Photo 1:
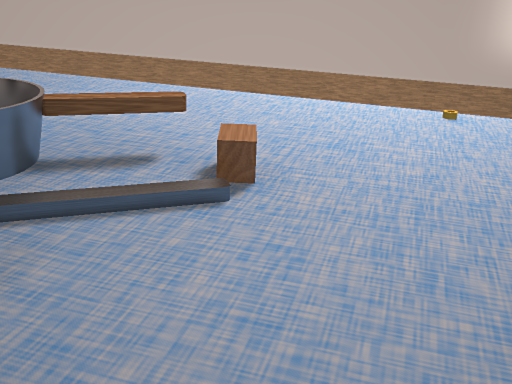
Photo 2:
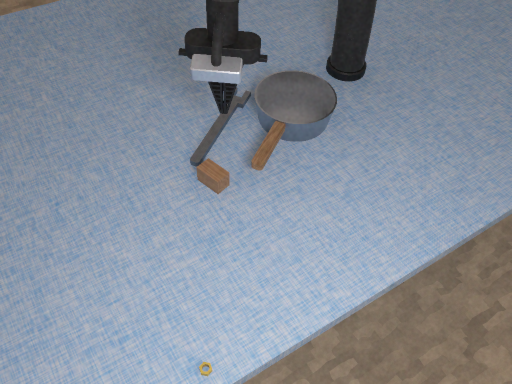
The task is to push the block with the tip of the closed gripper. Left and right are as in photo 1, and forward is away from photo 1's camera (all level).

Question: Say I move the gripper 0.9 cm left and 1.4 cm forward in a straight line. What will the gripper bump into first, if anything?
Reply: Nothing
